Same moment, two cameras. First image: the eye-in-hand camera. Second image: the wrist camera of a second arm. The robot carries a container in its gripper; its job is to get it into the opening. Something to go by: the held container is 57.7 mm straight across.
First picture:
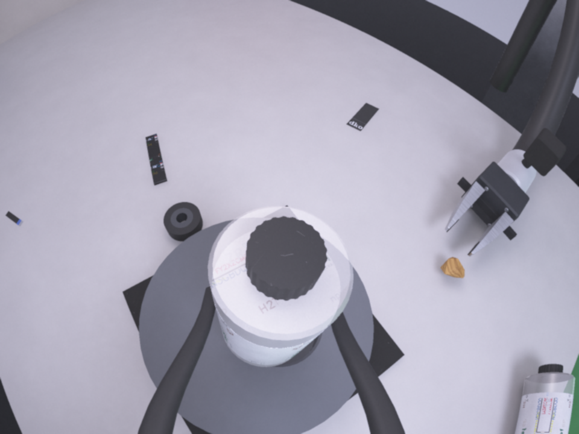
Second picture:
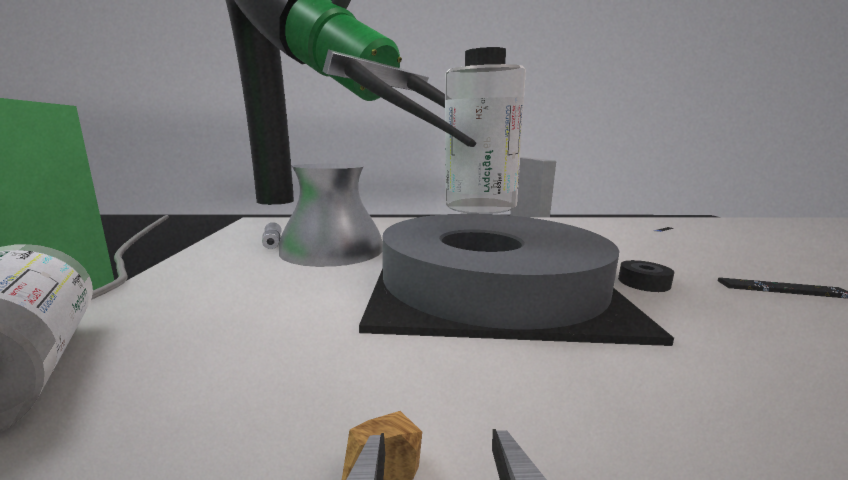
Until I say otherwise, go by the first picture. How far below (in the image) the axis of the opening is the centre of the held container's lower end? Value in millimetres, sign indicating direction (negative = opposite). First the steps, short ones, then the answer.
Leading end at (264, 325), opening at (279, 323)
Gap along the axis ≈ 25.5 mm
Pushed straight in, it lands at (265, 333)
Its miss has a component of 9.7 px toward the bottom of the picture
Scale that way ≈ 1.26 px/mm
Offset = 9.7 / 1.26 = 7.7 mm
Final answer: 7.7
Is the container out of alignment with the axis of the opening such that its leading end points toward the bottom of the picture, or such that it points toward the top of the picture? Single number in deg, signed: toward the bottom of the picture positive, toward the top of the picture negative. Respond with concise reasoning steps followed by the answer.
Leading end at (264, 325)
50 mm back along its center line: (270, 304)
If it were straight, that would be at (262, 305)
The difference has a component of 0.7 px toward the top of the picture
At about 1.78 px/mm, that's 0.7 / 1.78 = 0.4 mm
Its upper end leans asin(0.4 / 50) = 0° that way
Final answer: 0
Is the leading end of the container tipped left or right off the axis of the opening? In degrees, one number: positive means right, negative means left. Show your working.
Leading end at (264, 325)
50 mm back along its center line: (270, 304)
If it were straight, that would be at (262, 305)
The difference has a component of 8.2 px right
At about 1.88 px/mm, that's 8.2 / 1.88 = 4.4 mm
Its upper end leans asin(4.4 / 50) = 5° that way, so its leading end points left
Final answer: -5
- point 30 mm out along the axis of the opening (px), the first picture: (280, 313)
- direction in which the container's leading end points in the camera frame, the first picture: [-0.14, 0.54, 0.83]
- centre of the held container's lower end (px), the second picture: (480, 205)
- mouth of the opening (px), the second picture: (481, 239)
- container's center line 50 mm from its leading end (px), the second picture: (482, 142)
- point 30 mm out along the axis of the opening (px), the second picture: (483, 202)
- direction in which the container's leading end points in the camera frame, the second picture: [0.03, 0.94, 0.34]
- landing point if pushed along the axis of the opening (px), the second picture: (478, 235)
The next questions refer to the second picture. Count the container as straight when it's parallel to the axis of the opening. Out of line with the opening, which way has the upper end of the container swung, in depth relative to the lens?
Toward the lens
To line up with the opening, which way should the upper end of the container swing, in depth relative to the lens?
Away from the lens
